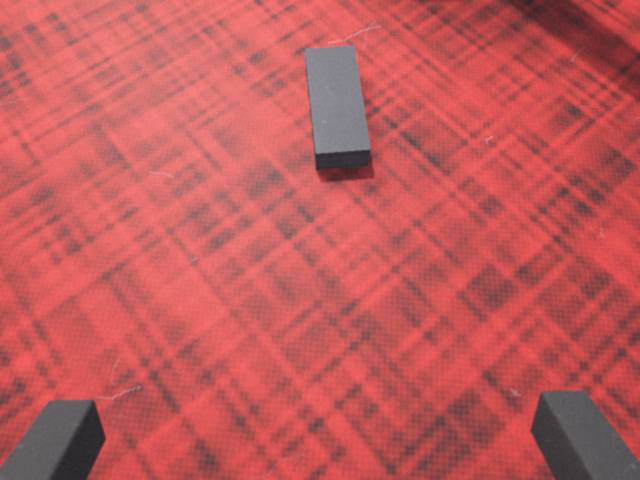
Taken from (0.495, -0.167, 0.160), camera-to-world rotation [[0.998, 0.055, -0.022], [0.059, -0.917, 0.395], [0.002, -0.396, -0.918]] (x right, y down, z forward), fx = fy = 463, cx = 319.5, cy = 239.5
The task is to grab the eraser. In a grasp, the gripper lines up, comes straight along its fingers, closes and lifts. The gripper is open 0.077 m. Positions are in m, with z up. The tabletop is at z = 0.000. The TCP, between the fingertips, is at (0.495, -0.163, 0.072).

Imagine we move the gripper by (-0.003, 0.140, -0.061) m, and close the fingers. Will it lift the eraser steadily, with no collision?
Yes

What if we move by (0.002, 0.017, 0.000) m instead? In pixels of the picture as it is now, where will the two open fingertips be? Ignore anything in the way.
(134, 323) and (535, 316)

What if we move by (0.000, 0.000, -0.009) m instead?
(120, 422) and (515, 414)

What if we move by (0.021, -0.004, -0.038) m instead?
(247, 448) and (557, 442)
